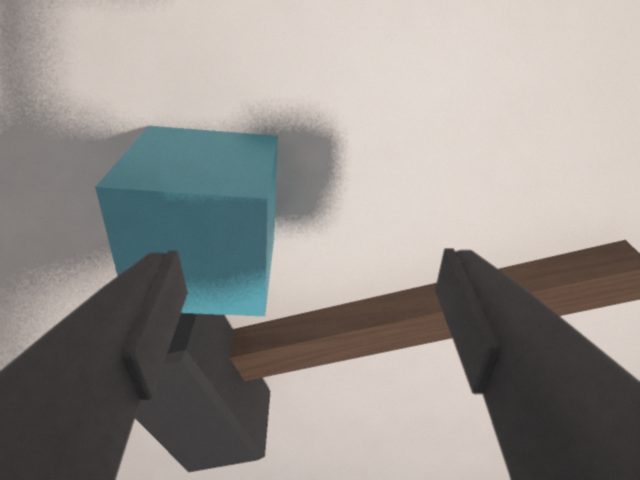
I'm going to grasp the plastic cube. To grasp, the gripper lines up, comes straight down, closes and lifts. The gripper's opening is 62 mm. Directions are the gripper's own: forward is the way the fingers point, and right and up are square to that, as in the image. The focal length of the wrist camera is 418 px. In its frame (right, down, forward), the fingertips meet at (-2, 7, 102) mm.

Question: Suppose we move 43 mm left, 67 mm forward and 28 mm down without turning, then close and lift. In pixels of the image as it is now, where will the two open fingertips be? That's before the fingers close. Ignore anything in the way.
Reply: (131, 219) and (283, 218)

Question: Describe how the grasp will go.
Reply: It's held firmly, and lifts cleanly.

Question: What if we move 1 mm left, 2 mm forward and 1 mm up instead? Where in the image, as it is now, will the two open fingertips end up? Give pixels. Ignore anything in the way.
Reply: (180, 261) and (433, 259)

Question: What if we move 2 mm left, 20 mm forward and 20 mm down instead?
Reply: (204, 280) and (404, 278)
